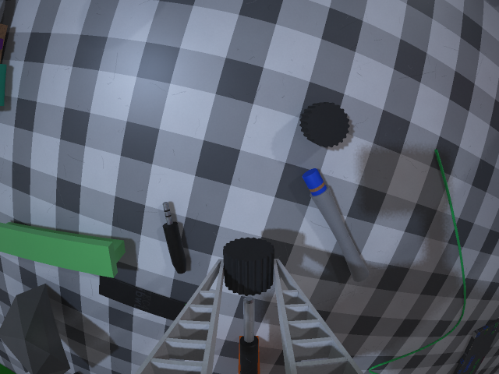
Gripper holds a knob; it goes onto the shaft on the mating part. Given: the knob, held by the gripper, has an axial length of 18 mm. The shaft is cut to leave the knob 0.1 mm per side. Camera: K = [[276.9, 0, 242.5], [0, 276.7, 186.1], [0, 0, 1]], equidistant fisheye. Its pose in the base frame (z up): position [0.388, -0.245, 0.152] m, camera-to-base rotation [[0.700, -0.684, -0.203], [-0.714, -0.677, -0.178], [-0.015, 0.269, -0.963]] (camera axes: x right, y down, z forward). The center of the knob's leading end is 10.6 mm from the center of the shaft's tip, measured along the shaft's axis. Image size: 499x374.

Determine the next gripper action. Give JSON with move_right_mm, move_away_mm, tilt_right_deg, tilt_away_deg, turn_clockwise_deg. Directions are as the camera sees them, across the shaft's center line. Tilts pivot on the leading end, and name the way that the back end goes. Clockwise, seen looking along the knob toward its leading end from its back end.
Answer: {"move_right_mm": 0.0, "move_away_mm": 0.0, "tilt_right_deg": 0, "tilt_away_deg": 0, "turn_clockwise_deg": 0}
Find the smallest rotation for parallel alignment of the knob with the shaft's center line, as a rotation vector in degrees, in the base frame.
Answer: [0, 0, 0]
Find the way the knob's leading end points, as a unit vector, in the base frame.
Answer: [-0.70, -0.71, 0.00]
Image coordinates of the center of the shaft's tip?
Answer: (248, 298)
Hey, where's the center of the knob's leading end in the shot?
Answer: (248, 281)
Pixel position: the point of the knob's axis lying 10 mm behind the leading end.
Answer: (248, 263)
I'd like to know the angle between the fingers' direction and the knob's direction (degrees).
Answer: 90.0
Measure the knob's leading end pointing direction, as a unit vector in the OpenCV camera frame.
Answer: [0.01, 0.96, 0.27]
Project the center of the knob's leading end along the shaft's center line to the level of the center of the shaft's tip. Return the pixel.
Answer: (248, 298)
